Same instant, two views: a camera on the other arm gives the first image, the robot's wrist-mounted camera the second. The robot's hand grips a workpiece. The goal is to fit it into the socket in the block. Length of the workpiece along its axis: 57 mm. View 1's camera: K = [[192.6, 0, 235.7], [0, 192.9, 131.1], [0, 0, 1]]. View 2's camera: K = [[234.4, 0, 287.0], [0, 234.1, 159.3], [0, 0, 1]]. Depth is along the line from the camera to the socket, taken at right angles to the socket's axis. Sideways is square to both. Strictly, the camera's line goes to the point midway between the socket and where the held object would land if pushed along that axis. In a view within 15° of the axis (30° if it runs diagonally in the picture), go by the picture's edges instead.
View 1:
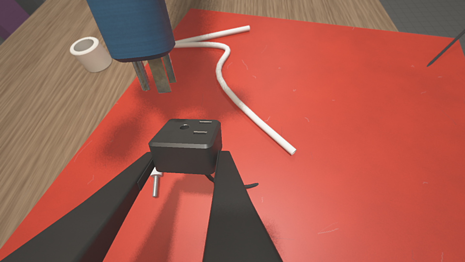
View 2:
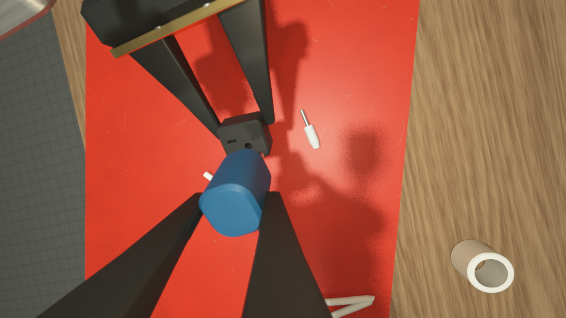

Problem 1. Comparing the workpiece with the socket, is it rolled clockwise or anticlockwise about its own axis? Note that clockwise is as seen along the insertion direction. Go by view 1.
anticlockwise

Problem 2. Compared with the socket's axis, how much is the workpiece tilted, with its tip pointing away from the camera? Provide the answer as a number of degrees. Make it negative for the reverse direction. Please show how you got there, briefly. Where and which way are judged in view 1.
If it were straight, the workpiece would be seen about 74° from end-on
It's seen about 71° from end-on
Its back end leans 74 - 71 = 3° nearer to the camera, so its tip points further from the camera
Final answer: 3

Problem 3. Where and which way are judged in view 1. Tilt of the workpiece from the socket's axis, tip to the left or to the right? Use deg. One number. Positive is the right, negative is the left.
5
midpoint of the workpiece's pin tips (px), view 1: [158, 88]
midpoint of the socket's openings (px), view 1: [194, 127]
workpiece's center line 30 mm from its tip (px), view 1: [136, 23]
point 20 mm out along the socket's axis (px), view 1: [189, 94]
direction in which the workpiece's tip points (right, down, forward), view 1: [0.09, 0.82, 0.57]
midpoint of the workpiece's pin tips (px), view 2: [252, 158]
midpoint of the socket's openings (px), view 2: [241, 147]
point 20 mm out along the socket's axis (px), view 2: [234, 162]
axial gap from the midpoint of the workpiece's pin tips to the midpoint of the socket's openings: 24.2 mm
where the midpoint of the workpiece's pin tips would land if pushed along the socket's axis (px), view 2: [258, 140]
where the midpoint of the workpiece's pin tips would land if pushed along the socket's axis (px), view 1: [167, 128]
